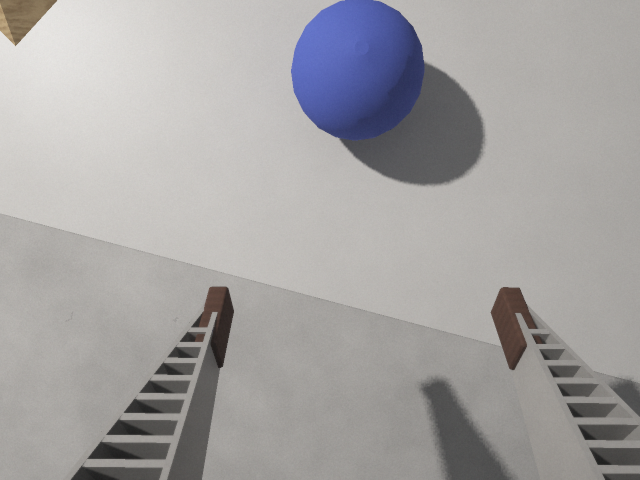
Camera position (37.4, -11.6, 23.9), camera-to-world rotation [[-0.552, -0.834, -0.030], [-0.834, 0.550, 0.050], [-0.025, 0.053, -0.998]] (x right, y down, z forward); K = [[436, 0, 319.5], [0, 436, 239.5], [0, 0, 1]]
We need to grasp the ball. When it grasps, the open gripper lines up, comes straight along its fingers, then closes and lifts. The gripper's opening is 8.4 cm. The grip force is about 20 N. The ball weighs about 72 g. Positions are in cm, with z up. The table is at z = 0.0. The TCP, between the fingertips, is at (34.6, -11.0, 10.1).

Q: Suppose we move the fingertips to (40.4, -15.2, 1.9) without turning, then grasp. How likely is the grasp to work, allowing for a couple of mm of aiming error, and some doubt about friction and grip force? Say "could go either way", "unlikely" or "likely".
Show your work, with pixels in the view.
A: Open fingertips: (274, 126) and (443, 125)
Their height above the table: 1.9 cm
Way in: clear.
The fingers overlap it by 1.7 cm from their tips.
They meet a corner or a slope.
That's too steep for friction to hold.
Answer: unlikely

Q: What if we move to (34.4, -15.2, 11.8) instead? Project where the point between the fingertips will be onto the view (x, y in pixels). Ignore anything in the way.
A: (499, 236)

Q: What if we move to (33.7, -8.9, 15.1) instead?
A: (318, 436)

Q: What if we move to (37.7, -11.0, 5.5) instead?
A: (314, 218)

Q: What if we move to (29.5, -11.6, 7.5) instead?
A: (445, 388)

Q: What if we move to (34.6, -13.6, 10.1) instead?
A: (432, 253)

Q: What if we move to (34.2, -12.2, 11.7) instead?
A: (413, 299)

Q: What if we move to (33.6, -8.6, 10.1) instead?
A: (317, 366)

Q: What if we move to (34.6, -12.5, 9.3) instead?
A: (399, 270)
